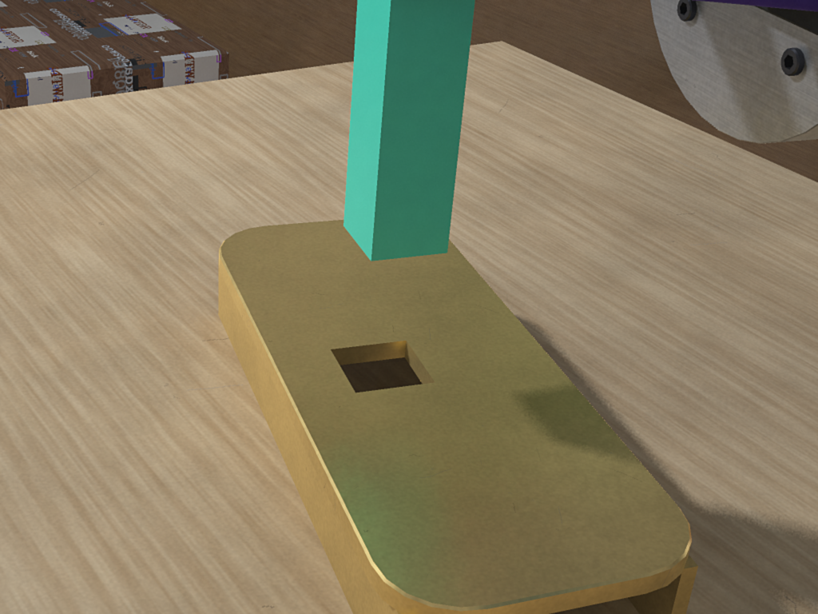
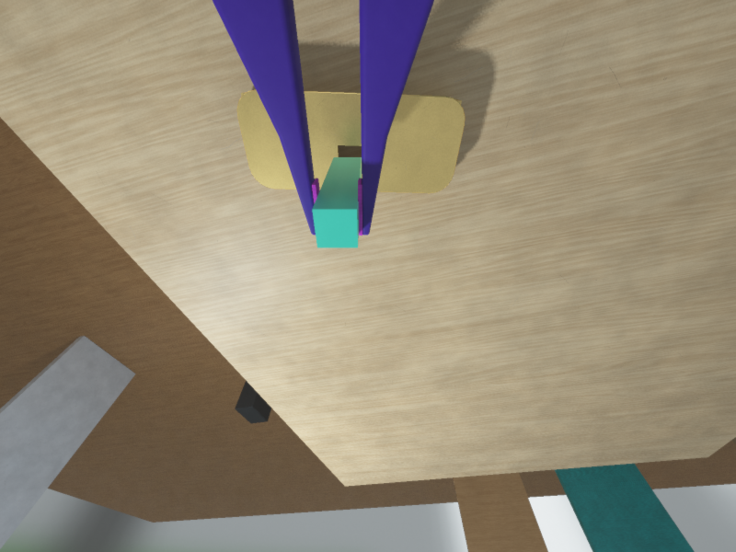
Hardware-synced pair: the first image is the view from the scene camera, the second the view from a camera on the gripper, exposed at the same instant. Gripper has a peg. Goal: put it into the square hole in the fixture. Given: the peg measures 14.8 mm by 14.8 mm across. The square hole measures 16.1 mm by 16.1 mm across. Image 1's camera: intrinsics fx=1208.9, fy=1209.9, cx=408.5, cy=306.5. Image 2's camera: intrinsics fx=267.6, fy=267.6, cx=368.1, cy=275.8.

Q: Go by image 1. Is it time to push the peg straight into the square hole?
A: Yes. It's lined up and straight, so slide it straight in.
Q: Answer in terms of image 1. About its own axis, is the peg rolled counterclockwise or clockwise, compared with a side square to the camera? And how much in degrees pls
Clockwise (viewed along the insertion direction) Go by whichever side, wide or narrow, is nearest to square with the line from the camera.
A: 24° counterclockwise
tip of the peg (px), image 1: (394, 239)
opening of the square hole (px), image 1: (381, 365)
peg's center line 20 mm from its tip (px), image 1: (403, 137)
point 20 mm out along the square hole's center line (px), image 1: (389, 275)
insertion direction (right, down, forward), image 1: [-0.08, 0.87, 0.48]
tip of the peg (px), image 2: (348, 171)
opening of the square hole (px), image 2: (350, 159)
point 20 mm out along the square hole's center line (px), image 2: (348, 168)
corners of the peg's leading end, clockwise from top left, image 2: (333, 157), (361, 157), (361, 185), (335, 185)
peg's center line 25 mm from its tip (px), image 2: (344, 187)
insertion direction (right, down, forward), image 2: [0.00, -0.61, 0.80]
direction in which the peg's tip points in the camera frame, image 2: [0.00, -0.61, 0.80]
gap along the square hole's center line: 27 mm
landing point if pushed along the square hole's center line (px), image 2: (350, 158)
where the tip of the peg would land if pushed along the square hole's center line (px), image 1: (383, 365)
